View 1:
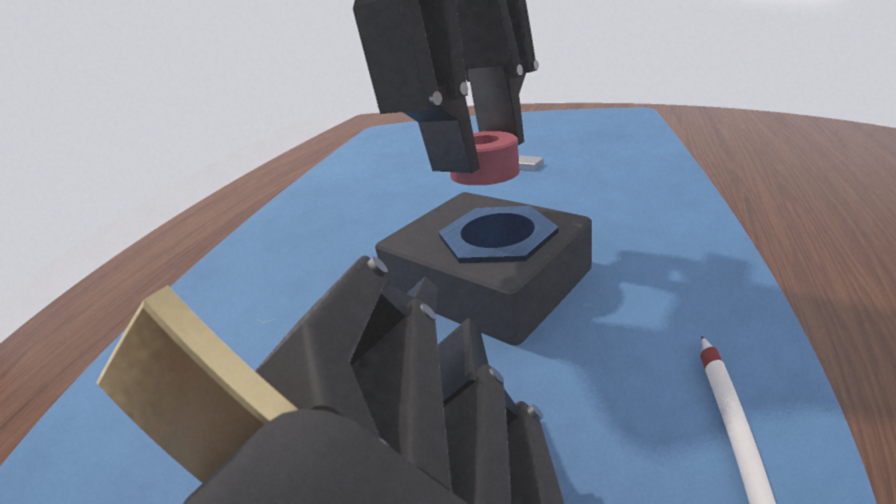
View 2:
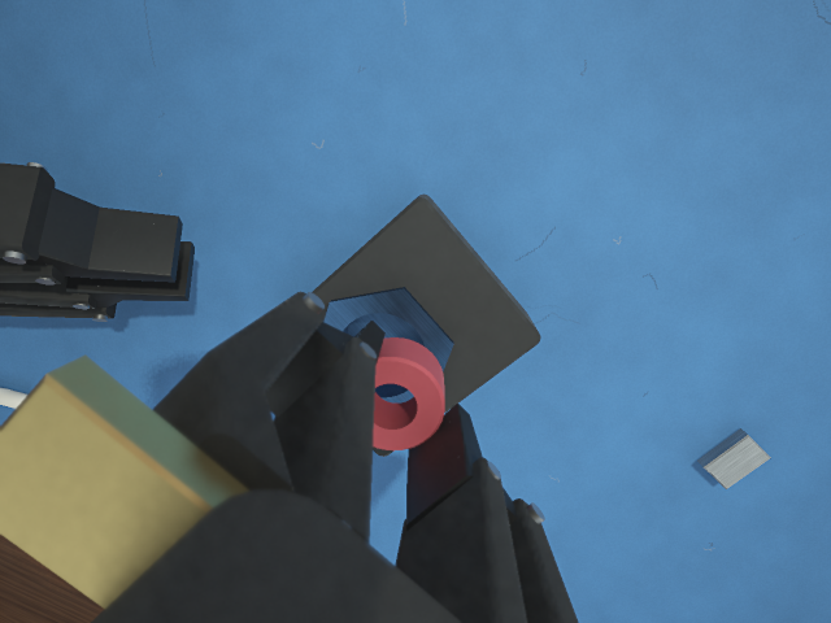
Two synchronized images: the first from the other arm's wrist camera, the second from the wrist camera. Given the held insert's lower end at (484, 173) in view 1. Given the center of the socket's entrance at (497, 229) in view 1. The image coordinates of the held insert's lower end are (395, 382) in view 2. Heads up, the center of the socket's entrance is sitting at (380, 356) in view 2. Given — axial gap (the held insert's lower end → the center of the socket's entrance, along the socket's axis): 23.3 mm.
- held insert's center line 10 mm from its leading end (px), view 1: (482, 150)
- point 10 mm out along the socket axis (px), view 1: (495, 208)
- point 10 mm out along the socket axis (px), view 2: (376, 367)
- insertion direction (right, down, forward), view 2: [0.06, -0.29, 0.95]
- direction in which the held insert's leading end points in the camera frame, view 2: [0.04, -0.33, 0.94]
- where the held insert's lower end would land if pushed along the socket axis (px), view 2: (402, 354)
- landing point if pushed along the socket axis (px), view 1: (491, 222)
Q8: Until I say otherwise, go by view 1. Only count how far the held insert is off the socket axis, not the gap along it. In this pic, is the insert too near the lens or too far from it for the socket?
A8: Too far
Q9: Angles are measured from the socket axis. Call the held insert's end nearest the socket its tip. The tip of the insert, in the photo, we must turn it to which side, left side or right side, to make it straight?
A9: right
